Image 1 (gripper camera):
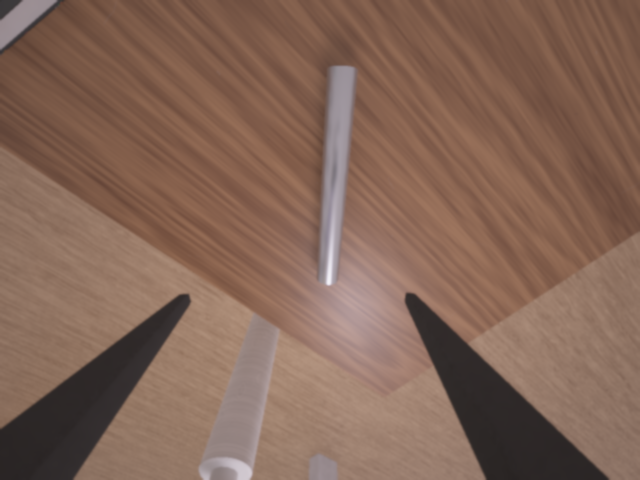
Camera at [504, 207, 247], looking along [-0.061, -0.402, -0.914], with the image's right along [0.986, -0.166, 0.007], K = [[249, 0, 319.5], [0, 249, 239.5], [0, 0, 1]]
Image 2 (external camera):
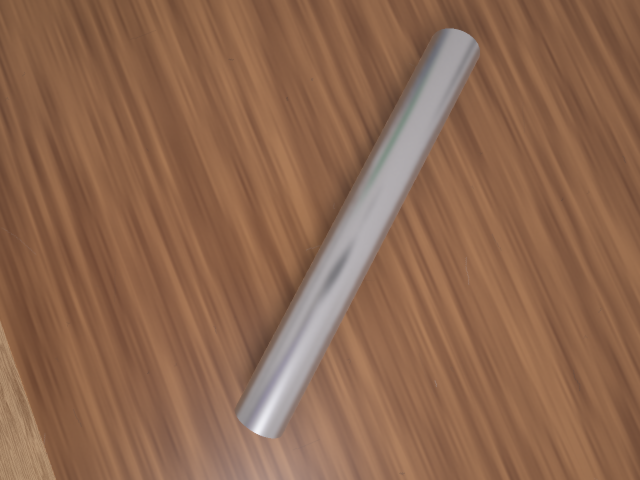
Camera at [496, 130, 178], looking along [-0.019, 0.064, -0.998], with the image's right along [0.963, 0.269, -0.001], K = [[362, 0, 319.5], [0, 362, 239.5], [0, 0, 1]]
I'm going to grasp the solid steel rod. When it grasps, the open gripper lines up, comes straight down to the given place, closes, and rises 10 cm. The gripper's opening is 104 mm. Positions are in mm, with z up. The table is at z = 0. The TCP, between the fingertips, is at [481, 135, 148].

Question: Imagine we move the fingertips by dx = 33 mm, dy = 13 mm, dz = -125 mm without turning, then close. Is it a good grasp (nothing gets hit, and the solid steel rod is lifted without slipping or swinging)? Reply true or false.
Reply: false

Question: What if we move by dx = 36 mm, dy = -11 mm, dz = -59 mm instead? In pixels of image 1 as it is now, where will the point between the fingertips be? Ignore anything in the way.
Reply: [356, 252]

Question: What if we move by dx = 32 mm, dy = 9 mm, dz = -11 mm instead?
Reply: [357, 260]
